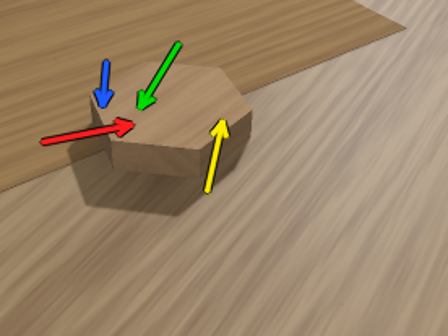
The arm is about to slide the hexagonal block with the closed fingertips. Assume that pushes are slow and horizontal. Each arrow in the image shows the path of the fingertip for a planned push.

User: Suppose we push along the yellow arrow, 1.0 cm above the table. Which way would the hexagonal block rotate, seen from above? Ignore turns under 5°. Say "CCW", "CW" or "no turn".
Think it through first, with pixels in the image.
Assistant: The push goes from (207, 190) to (222, 122).
In the image, it goes mostly up.
The center of mass is at (170, 115). Projected to the push's height, it's at (169, 111).
The push's line passes right of the center of mass.
Pushing up, right of the center of mass, turns it counterclockwise.
Answer: CCW
